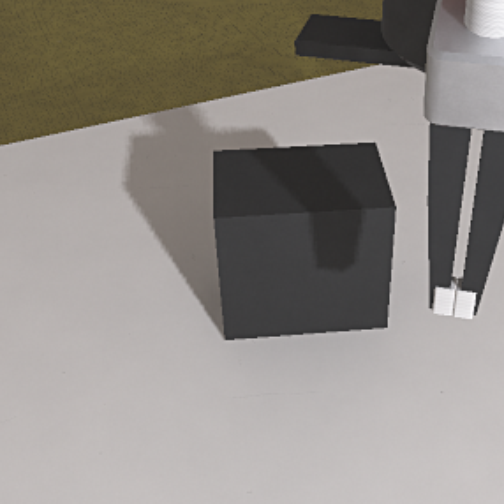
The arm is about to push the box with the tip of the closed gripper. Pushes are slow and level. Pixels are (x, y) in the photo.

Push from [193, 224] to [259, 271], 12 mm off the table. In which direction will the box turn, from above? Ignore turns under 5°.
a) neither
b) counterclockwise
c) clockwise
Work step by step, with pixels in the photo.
In the photo, it goes mostly right.
The center of mass is at [301, 240]. Projected to the push's height, it's at [301, 281].
The push's line passes below the center of mass.
Pushing right, below the center of mass, turns it counterclockwise.
Answer: b
